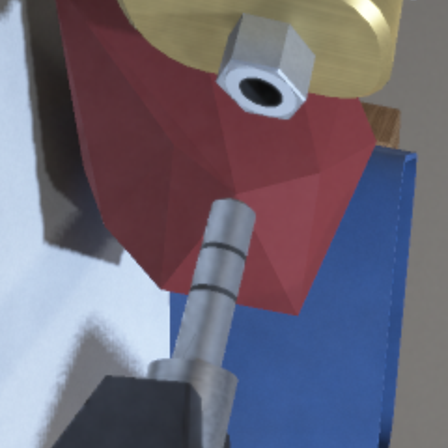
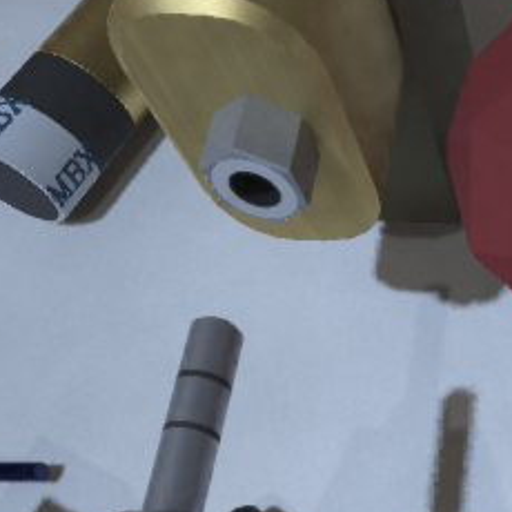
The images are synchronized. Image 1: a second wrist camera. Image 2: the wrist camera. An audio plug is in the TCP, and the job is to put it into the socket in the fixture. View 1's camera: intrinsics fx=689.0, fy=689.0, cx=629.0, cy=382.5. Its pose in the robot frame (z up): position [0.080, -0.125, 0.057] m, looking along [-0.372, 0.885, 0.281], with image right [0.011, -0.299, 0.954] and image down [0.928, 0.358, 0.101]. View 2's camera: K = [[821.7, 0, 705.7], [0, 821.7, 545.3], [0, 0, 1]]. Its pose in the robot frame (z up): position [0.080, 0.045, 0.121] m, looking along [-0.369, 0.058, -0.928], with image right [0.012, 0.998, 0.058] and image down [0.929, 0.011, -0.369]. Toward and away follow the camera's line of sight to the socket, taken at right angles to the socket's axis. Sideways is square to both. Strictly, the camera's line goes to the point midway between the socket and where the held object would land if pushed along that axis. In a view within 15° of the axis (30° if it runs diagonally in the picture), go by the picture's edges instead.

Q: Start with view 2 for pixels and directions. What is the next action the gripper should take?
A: It's lined up and straight, so push it straight in.
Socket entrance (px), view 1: (261, 92)
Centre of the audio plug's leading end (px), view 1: (235, 206)
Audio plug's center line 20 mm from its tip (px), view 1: (208, 314)
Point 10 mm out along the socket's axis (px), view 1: (250, 137)
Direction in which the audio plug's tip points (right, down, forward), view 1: [-0.01, -0.93, 0.37]
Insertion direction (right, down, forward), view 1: [-0.01, -0.93, 0.37]
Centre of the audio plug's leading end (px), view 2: (219, 326)
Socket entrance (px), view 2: (255, 189)
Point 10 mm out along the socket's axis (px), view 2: (241, 243)
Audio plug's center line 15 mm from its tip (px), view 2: (195, 422)
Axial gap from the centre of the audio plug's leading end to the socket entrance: 24 mm
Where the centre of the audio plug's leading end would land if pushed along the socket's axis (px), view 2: (253, 188)
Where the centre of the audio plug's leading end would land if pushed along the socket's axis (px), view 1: (262, 92)
